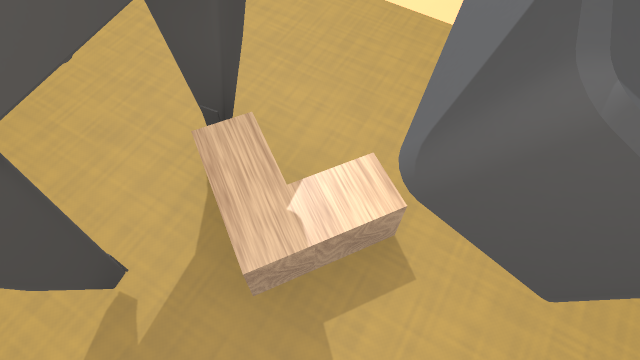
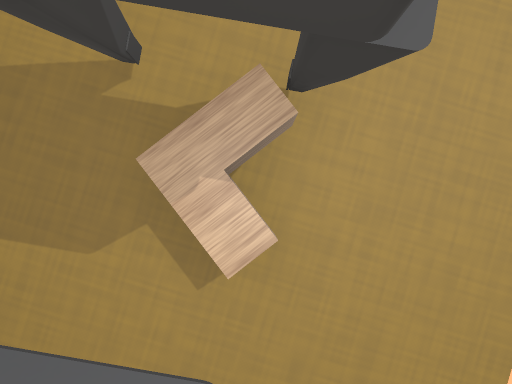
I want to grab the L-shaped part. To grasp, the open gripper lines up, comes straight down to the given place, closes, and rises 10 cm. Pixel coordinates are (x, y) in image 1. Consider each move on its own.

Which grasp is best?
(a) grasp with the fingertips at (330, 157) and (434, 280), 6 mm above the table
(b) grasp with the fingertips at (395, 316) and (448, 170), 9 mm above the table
(a)

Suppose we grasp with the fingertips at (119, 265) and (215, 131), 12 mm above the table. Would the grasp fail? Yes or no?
Yes

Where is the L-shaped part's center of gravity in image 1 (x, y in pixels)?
(285, 204)

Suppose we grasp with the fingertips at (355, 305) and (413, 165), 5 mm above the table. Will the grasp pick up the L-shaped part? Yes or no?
No

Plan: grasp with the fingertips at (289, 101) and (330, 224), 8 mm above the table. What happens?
A finger hits the L-shaped part on the way in.

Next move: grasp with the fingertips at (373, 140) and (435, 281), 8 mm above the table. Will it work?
No.

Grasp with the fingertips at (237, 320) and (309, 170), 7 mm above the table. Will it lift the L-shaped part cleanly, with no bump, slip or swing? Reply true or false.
true

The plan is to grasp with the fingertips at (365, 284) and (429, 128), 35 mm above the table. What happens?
The fingers miss it, and close on air.
